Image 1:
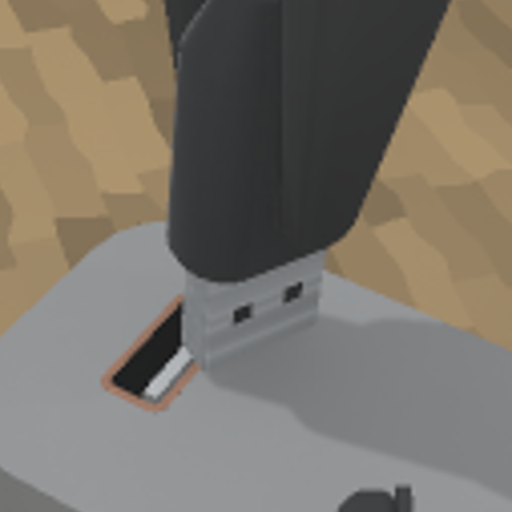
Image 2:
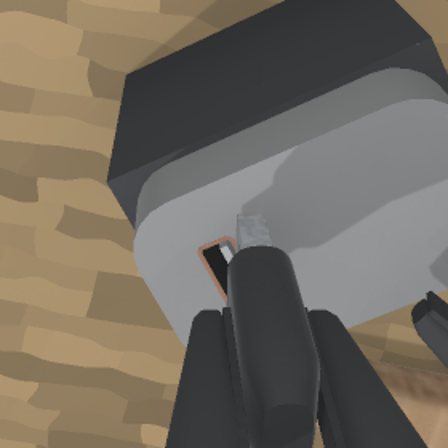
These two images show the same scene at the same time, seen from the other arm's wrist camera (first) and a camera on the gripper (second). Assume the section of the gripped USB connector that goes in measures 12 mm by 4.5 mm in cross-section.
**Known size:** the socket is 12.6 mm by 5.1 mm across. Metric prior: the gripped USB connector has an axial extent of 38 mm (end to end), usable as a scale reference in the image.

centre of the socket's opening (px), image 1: [171, 349]
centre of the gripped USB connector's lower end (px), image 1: [248, 334]
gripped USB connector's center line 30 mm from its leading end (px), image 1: [278, 61]
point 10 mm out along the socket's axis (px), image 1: [176, 264]
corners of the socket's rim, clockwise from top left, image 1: [185, 297], [232, 318], [156, 407], [106, 382]
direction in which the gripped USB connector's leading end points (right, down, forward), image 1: [-0.10, 0.87, 0.49]
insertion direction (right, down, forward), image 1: [-0.09, 0.88, 0.47]
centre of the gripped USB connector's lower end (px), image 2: [249, 245]
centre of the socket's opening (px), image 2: [231, 274]
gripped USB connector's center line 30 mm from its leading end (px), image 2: [276, 384]
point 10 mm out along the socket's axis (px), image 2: [235, 314]
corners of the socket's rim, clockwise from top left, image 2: [200, 250], [228, 238], [261, 297], [233, 308]
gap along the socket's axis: 1.1 mm
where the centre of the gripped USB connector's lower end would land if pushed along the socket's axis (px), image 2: [248, 241]
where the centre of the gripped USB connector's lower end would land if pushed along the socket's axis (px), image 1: [248, 342]

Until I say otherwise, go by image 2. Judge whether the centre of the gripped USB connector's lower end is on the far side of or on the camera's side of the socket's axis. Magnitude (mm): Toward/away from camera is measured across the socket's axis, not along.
camera's side, 6.0 mm

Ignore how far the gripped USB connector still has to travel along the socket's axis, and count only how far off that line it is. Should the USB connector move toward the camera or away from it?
away

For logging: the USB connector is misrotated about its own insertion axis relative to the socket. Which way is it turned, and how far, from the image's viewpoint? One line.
clockwise 27 degrees

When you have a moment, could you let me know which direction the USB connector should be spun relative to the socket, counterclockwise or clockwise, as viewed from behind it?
Counterclockwise

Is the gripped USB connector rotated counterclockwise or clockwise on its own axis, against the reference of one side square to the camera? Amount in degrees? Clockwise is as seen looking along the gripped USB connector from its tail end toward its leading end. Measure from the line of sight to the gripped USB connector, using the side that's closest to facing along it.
clockwise, 12°

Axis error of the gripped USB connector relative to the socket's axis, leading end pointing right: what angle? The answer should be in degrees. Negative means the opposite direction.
-1

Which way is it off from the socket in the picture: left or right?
Right

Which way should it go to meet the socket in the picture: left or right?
Left
